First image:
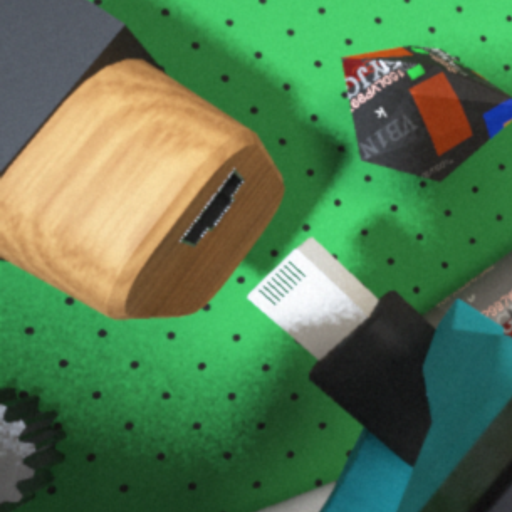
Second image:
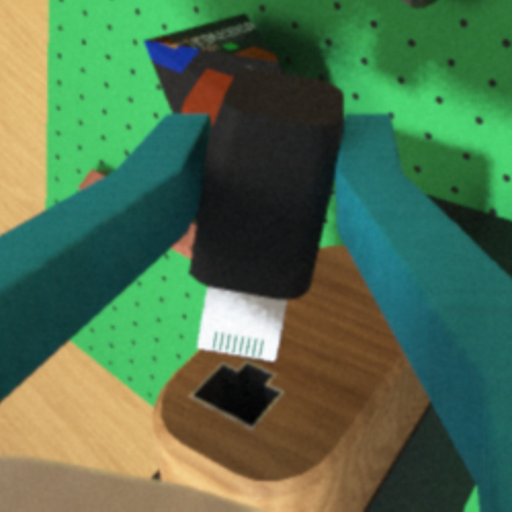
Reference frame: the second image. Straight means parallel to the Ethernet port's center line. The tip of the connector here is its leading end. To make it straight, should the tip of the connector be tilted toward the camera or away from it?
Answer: The tip should be tilted 4° toward the camera.
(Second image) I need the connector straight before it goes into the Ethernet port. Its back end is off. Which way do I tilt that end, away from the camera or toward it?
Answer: Away from the camera.
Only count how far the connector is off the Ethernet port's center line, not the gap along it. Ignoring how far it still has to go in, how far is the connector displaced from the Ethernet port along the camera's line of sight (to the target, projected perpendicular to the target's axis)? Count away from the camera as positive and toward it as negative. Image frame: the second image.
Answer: -1.6 mm
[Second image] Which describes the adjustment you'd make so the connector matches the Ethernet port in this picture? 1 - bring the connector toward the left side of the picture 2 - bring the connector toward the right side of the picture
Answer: 1
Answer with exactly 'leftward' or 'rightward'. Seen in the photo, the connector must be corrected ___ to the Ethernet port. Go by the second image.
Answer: leftward
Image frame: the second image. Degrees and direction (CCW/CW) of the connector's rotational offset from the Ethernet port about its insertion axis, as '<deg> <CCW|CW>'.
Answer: 28 CCW
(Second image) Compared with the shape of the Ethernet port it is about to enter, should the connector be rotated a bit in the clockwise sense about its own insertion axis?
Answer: Yes
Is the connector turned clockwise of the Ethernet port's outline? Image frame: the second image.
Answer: No.
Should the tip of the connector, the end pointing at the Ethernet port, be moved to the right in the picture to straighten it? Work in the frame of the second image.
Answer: Yes
